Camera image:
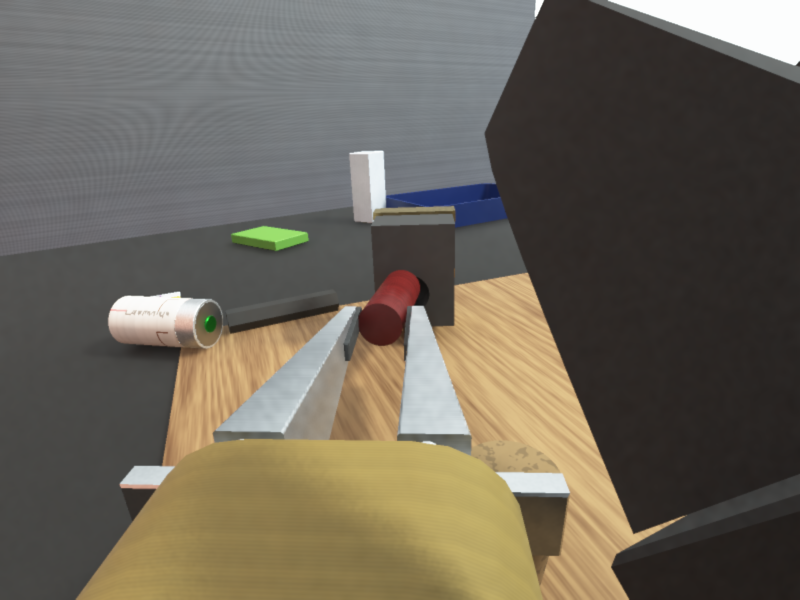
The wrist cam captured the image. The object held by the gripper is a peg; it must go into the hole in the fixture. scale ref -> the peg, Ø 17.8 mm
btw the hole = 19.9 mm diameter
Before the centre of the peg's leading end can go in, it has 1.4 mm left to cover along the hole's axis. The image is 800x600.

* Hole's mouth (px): [409, 294]
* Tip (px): [402, 287]
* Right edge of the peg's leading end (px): [419, 290]
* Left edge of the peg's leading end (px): [384, 284]
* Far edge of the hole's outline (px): [407, 312]
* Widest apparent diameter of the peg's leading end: 36 px
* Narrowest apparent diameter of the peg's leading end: 34 px
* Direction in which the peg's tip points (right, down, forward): [0.18, -0.32, 0.93]
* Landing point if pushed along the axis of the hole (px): [402, 286]

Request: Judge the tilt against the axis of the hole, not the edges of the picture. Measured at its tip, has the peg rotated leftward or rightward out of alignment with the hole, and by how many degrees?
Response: Rightward, 8°

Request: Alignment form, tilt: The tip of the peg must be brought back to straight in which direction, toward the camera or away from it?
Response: The tip must be brought back 2° toward the camera.

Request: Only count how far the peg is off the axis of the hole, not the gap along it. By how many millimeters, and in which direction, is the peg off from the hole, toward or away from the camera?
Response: 3.7 mm toward the camera

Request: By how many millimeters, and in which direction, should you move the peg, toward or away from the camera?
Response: 3.7 mm away from the camera
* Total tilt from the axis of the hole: 8°
